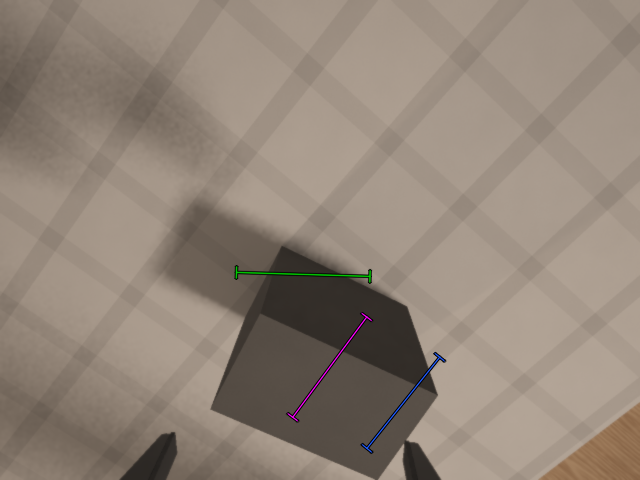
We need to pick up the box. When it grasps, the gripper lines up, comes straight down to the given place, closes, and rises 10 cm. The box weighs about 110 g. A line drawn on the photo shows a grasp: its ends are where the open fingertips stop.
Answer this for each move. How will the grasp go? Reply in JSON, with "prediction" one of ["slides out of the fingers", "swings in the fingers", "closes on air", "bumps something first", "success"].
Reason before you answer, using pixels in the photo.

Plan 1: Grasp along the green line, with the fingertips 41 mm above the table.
Open fingertips: [236, 272] and [369, 276]
Way in: clear.
The fingers overlap it by 48 mm from their tips.
They meet a corner or a slope.
That's too steep for friction to hold.
Answer: {"prediction": "slides out of the fingers"}
